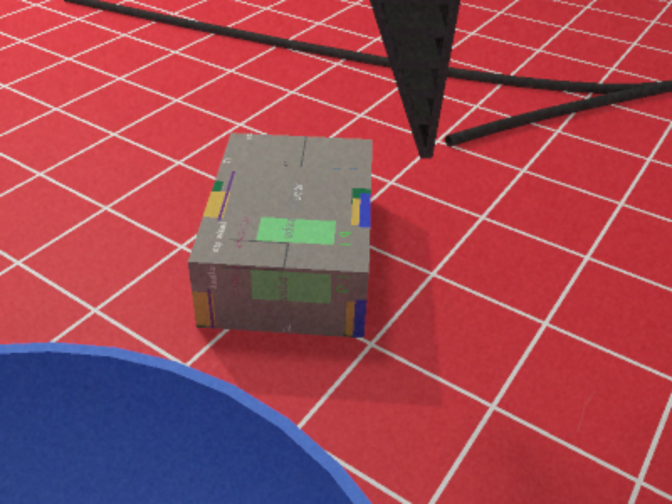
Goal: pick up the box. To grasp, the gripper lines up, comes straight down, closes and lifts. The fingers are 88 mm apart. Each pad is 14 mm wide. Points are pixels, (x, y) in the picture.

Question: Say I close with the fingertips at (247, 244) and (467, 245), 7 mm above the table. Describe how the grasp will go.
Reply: A finger hits the box on the way in.
